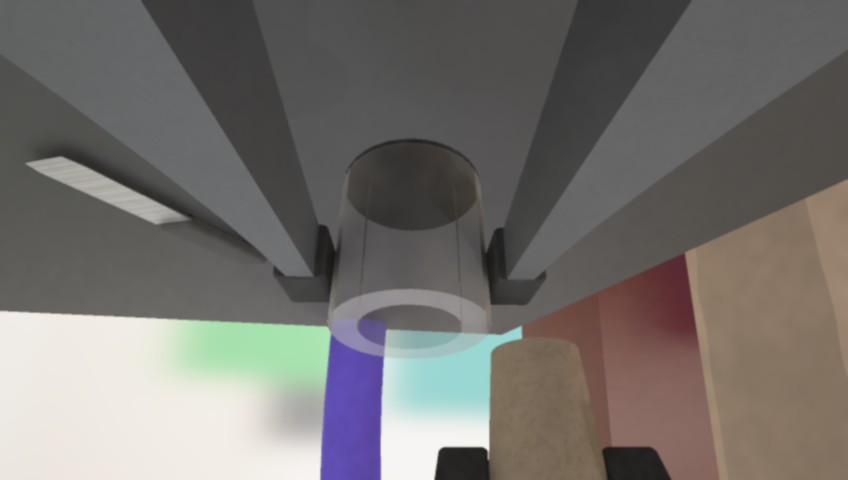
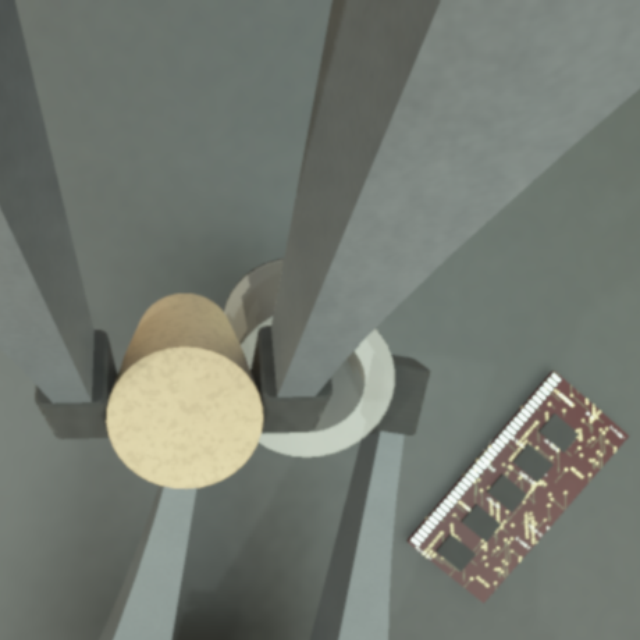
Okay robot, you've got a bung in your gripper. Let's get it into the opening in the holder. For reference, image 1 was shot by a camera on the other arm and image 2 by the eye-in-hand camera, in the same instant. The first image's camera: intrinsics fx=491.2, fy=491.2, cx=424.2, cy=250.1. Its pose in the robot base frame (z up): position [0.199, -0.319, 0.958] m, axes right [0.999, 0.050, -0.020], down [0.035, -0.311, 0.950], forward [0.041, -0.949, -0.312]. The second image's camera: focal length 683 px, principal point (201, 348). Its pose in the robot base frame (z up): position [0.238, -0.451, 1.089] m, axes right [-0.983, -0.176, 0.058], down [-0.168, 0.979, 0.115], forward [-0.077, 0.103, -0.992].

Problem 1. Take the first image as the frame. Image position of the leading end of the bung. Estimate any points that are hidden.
(533, 353)

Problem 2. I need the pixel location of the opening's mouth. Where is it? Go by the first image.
(409, 328)

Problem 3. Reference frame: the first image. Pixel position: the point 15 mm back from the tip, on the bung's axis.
(540, 418)

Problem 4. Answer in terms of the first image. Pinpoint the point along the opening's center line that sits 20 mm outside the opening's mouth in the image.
(408, 418)

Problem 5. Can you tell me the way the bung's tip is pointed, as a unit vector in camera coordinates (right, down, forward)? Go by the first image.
[0.02, -0.85, 0.52]

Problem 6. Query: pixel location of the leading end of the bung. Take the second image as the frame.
(184, 339)

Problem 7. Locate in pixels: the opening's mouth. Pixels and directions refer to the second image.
(311, 384)

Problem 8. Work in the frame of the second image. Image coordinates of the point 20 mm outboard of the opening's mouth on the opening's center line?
(326, 427)

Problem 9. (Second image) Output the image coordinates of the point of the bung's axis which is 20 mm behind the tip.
(184, 374)

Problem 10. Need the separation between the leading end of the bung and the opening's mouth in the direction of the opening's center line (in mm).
2.7

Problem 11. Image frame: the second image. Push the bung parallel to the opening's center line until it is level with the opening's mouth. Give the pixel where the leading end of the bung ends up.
(185, 335)

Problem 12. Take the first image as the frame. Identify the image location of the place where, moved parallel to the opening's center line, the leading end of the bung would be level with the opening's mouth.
(532, 342)

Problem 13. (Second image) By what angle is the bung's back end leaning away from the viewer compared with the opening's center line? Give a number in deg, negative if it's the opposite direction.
-2

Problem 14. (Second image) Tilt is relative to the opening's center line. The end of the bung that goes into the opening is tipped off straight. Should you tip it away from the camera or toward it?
toward

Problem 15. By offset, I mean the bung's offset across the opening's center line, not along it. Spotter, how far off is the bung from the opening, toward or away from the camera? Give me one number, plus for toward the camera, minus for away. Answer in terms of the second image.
+16.7 mm

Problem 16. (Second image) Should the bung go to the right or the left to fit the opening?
It should go to the right.

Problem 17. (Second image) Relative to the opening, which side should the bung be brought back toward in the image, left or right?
Right

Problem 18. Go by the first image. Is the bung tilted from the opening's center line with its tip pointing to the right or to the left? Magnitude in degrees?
1° right

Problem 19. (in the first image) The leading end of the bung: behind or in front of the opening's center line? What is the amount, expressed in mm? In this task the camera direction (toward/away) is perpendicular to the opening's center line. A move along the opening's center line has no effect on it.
11.0 mm behind

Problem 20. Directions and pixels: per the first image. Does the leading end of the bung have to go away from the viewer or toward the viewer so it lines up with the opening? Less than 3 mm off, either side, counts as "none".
Toward
